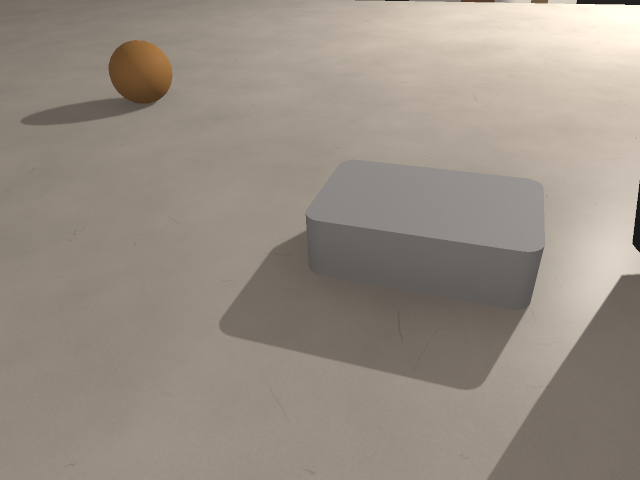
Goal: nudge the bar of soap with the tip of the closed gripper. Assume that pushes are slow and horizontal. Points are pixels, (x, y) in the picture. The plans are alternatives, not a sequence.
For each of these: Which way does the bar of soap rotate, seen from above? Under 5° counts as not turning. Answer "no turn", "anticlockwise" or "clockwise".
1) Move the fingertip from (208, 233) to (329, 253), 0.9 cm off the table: anticlockwise
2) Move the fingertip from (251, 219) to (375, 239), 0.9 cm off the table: anticlockwise
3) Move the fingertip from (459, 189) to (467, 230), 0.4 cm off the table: clockwise
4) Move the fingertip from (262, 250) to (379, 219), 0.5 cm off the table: clockwise
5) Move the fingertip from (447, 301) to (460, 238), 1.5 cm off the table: anticlockwise
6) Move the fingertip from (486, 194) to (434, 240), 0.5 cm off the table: clockwise
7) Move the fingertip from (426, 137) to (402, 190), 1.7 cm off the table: anticlockwise
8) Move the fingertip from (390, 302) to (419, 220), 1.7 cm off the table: no turn
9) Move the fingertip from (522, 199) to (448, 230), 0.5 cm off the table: clockwise
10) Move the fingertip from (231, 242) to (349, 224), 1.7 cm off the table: no turn
